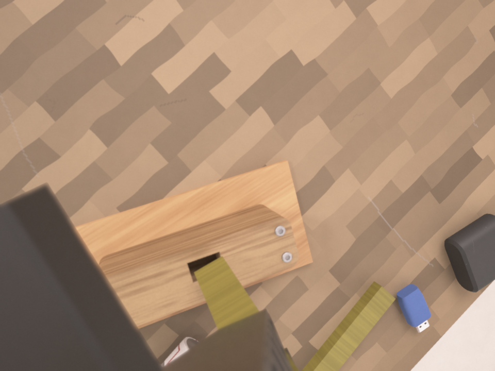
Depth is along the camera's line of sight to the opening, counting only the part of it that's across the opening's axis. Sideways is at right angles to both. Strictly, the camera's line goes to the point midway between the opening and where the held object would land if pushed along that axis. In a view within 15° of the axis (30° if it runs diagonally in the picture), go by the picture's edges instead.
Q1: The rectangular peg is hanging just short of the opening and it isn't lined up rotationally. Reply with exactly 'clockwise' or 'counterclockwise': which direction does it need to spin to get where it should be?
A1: clockwise
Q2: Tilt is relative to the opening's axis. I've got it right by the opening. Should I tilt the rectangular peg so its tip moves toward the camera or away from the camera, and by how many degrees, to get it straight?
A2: Tip away from the camera, 2°
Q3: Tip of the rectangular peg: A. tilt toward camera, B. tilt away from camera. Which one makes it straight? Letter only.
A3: B
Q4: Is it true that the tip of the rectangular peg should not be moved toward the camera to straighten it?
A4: Yes
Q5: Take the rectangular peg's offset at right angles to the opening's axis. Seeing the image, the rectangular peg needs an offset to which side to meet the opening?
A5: The left
